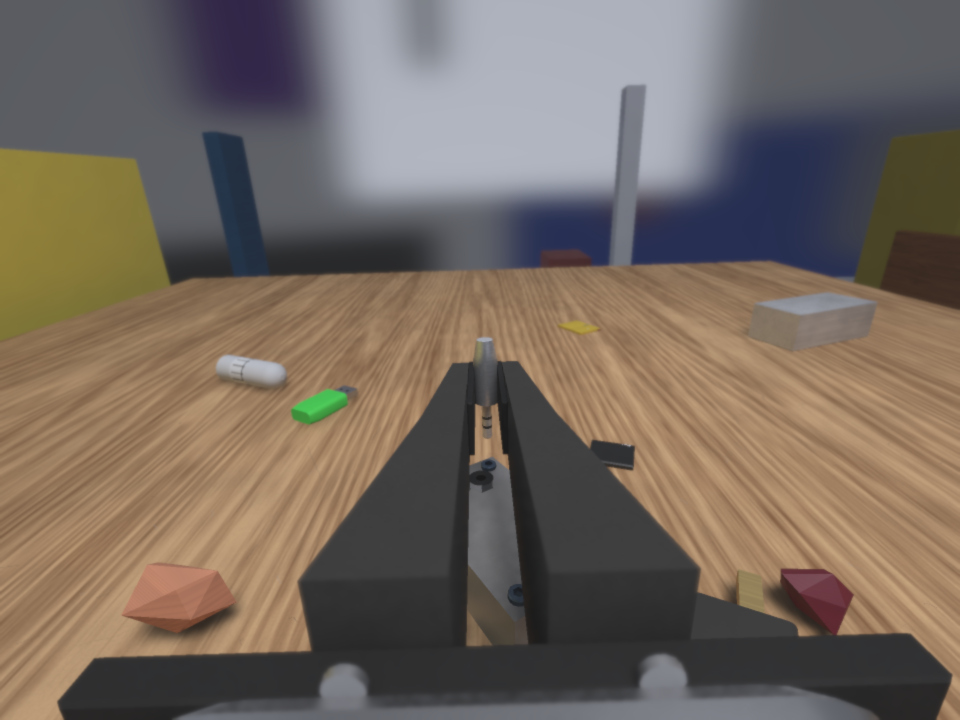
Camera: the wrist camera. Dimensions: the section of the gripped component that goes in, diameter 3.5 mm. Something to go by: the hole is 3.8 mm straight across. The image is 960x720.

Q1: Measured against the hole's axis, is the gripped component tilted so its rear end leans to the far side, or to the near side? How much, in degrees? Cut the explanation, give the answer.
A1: far side, 3°

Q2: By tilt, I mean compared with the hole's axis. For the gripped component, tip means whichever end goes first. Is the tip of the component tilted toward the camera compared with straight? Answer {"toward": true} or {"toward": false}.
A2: {"toward": true}

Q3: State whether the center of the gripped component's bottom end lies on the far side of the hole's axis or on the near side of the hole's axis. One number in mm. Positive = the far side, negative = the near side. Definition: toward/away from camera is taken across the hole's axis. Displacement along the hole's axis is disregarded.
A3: 0

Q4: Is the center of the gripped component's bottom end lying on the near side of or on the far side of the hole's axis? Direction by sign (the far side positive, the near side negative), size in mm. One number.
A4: 0
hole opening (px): (480, 477)
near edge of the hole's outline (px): (481, 480)
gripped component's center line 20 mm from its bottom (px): (485, 385)
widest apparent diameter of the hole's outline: 10 px
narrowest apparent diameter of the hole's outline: 6 px
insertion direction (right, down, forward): [0.03, 0.93, 0.36]
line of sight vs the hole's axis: 54°
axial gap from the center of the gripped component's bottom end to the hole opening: 17 mm
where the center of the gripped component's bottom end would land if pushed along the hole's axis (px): (488, 477)
